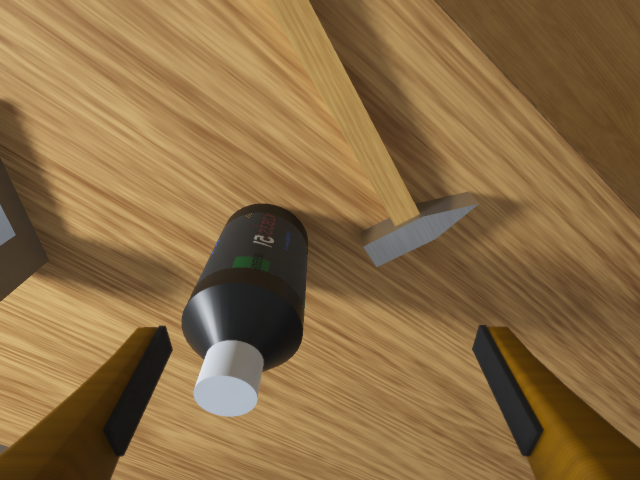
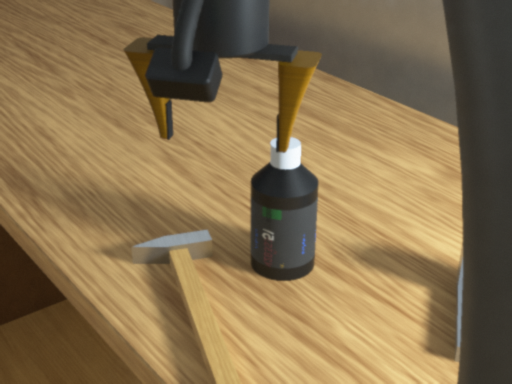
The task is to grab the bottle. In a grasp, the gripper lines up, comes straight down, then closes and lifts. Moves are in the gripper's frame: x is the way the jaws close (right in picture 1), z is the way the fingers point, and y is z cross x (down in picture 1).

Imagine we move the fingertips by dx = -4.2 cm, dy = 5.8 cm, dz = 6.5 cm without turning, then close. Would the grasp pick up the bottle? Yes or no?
Yes

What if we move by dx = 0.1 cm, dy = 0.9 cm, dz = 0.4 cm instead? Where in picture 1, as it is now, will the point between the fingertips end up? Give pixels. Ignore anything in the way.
(324, 348)

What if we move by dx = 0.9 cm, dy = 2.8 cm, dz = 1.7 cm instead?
(345, 356)

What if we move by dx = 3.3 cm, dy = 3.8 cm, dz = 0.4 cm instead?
(410, 402)

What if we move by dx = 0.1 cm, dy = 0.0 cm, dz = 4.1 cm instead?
(323, 263)

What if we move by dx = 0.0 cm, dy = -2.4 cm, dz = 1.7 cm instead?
(321, 243)

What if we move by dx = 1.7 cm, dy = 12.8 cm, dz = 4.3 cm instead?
(351, 439)

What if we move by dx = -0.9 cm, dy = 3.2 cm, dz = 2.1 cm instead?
(300, 357)

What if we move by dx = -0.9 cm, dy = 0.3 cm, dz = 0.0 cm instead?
(295, 343)
